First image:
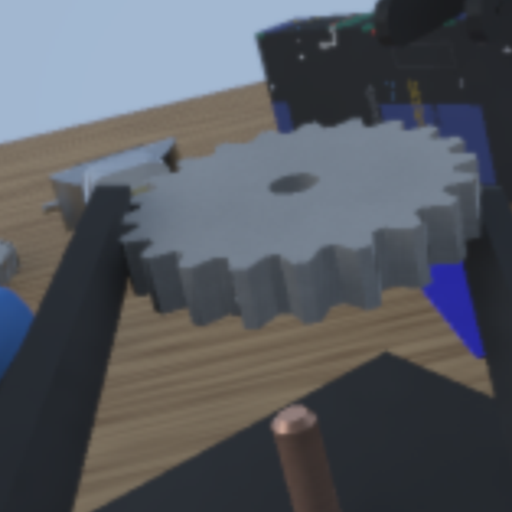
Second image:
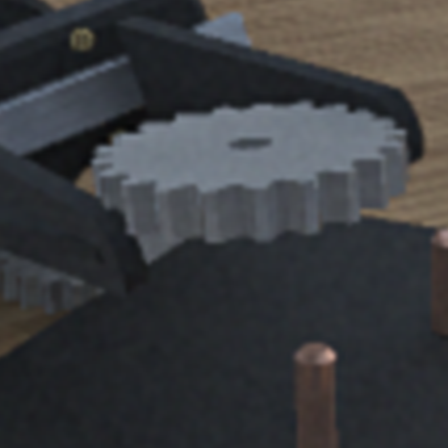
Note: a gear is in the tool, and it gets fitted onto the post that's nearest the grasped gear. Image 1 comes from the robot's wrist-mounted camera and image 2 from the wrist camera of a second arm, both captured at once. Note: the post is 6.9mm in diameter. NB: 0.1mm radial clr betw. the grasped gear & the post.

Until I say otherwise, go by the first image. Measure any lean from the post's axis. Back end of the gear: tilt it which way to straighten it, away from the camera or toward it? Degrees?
Away from the camera, 4.5°
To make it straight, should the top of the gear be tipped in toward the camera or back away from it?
It should be tipped 4.5 degrees back away from the camera.
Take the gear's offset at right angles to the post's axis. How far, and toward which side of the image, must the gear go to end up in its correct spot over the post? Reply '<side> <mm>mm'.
left 8.0mm
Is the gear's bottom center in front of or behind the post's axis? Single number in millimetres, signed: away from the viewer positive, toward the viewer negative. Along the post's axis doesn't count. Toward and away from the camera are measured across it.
-4.5
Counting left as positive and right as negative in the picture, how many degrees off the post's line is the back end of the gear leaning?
-2.4°
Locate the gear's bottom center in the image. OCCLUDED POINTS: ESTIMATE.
(303, 235)
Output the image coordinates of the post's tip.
(292, 413)
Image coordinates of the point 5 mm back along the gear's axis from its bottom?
(297, 203)
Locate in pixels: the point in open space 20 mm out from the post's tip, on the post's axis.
(261, 294)
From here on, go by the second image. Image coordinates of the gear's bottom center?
(255, 191)
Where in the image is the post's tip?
(314, 348)
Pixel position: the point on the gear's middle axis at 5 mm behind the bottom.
(252, 161)
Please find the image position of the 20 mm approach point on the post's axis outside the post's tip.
(312, 239)
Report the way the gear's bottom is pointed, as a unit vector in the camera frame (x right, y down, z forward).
[0.06, 0.90, 0.44]
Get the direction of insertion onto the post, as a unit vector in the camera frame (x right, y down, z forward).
[-0.03, 0.88, 0.47]
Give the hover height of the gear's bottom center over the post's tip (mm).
28.7
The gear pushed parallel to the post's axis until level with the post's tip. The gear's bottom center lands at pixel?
(261, 351)
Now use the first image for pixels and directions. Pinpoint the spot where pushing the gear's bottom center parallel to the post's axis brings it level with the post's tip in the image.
(347, 415)
